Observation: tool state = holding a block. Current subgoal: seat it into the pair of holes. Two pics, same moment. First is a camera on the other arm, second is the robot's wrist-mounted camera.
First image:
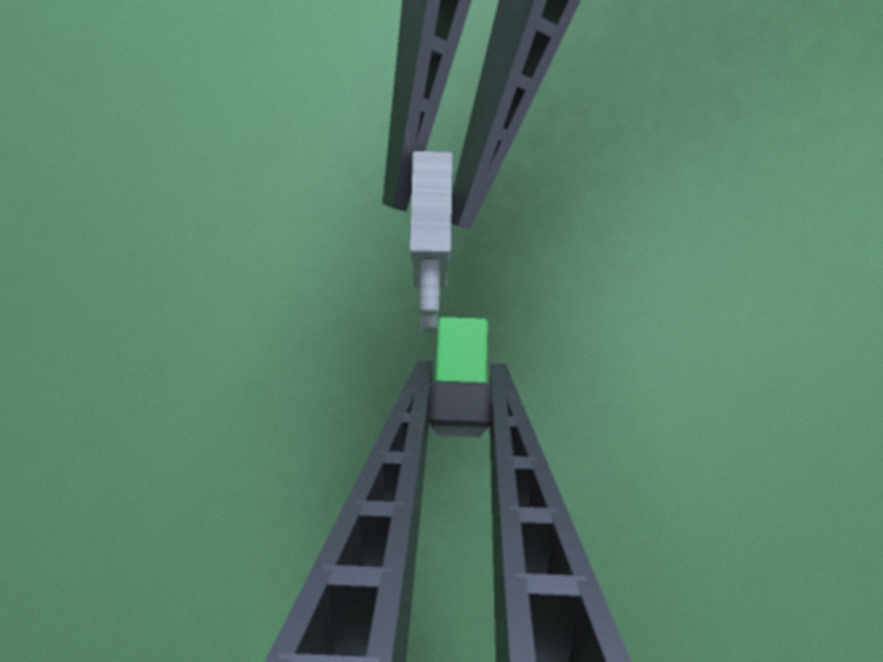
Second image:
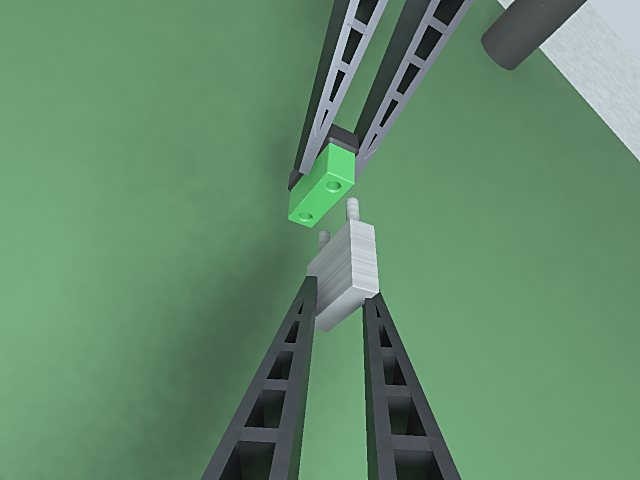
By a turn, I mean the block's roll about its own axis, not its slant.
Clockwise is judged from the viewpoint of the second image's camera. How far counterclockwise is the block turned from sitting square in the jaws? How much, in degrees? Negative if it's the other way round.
-28
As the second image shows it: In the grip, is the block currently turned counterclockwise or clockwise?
Clockwise
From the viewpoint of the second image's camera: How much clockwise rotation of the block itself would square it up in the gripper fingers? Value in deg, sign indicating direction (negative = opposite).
-28
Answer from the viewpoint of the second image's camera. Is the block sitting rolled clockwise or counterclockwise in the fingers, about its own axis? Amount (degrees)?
Clockwise, 28°
